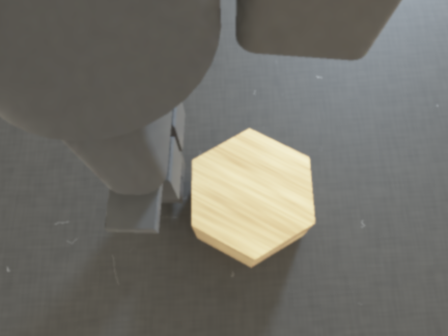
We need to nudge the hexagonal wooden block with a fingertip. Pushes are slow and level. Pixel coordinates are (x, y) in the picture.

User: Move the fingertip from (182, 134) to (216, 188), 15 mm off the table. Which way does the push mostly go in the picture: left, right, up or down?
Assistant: down

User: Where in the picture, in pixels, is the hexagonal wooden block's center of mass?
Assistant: (250, 199)

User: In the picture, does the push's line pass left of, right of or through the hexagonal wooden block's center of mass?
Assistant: Left of it

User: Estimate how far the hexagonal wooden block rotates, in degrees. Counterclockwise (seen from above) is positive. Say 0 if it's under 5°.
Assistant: 22
